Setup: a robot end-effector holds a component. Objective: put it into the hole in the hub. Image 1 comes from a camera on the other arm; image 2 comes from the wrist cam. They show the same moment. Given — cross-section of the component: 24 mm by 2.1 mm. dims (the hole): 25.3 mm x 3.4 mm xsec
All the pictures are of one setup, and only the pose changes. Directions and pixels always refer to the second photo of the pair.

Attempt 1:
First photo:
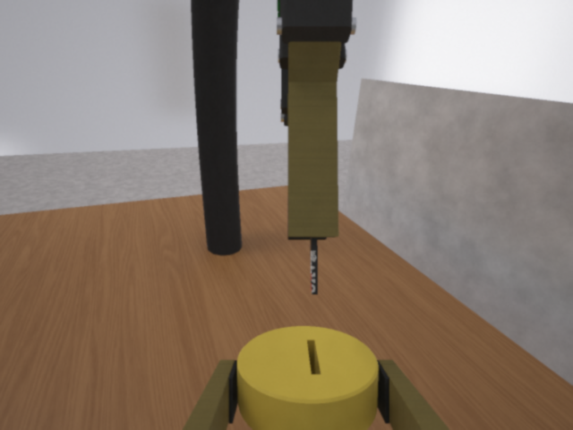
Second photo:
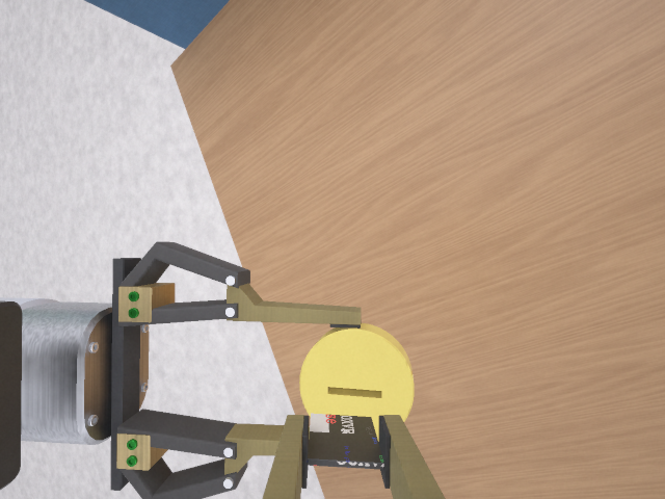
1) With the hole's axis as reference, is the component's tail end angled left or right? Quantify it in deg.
Right, 10.9°

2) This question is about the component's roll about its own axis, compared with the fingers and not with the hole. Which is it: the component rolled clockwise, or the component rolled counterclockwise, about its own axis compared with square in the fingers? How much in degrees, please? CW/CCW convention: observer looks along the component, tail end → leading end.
Clockwise, 3.3°

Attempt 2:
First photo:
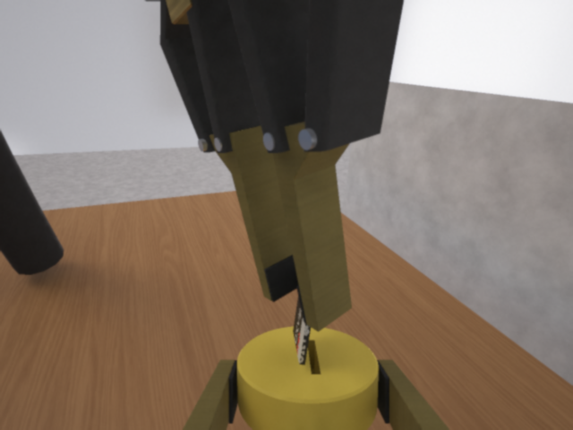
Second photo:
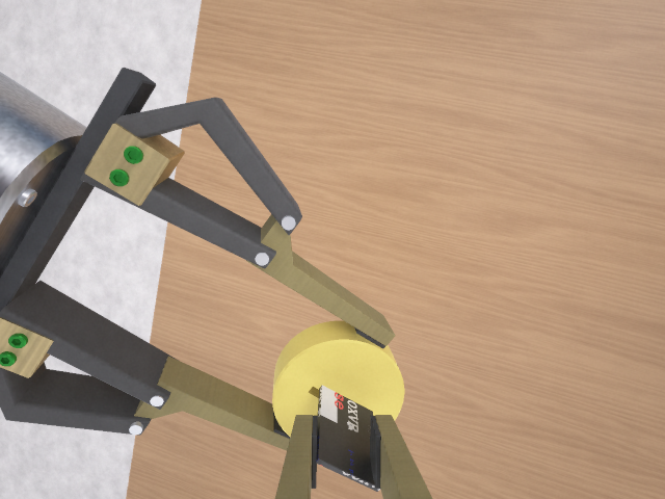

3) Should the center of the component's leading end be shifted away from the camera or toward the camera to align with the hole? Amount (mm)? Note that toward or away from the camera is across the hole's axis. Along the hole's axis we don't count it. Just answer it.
Away, 4 mm

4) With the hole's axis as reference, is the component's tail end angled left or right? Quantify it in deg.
Left, 6.9°

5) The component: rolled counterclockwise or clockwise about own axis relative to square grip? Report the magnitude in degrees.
Clockwise, 31.9°

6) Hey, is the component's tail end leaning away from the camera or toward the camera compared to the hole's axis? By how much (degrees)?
Away, 4.3°

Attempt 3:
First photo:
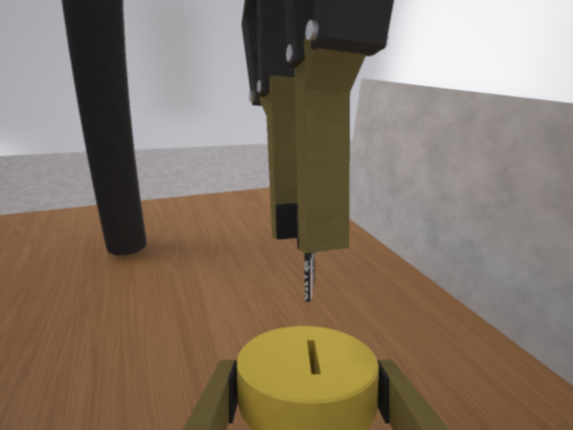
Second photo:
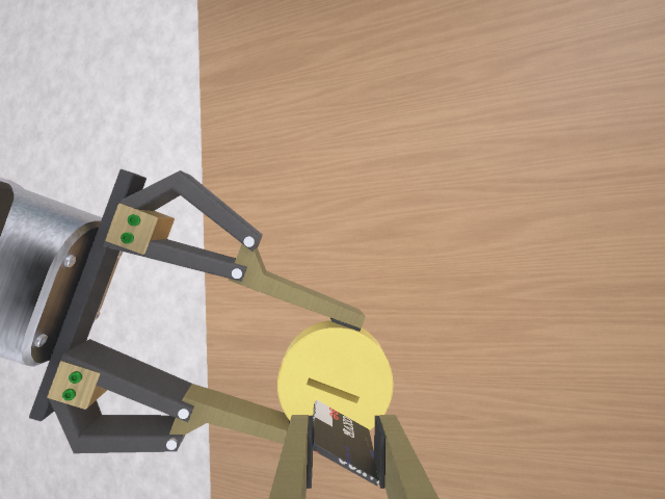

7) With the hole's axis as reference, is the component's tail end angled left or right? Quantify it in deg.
Right, 0.2°

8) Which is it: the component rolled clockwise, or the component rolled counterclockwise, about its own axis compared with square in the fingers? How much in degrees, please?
Clockwise, 29.2°

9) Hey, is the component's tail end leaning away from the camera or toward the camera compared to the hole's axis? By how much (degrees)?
Toward, 0.6°

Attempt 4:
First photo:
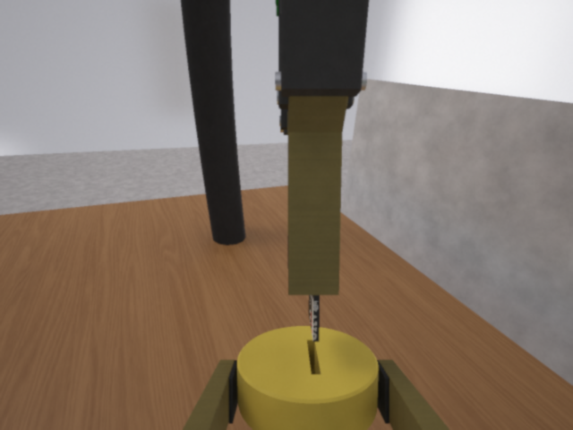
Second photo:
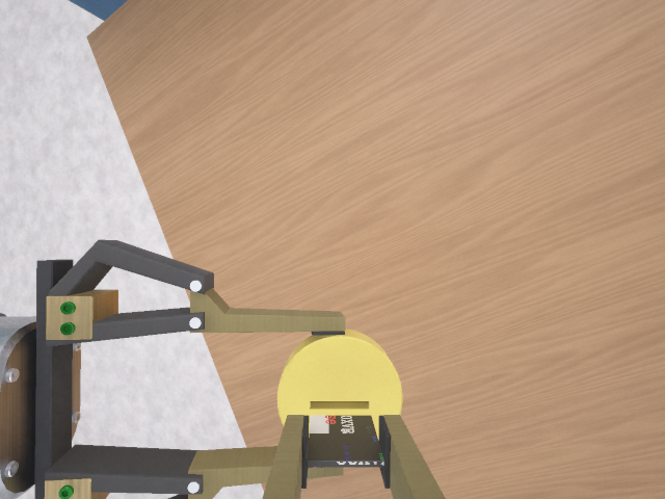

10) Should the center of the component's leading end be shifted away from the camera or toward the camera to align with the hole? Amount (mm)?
0 mm

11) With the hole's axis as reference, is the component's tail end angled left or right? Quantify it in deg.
0.0°

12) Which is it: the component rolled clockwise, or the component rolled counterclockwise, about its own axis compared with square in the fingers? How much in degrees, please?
0.0°

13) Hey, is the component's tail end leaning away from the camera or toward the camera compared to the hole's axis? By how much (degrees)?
0.0°
